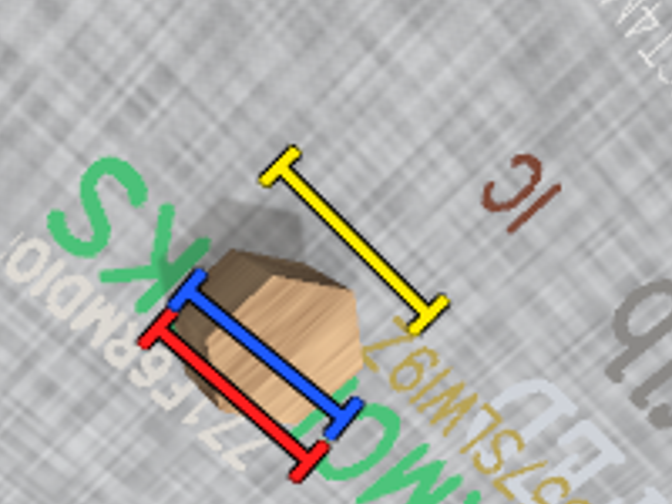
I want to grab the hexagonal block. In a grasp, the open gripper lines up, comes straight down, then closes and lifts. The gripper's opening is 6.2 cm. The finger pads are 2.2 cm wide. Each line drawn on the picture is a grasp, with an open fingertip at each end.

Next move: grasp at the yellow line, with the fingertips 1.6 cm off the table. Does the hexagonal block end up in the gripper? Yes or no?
No
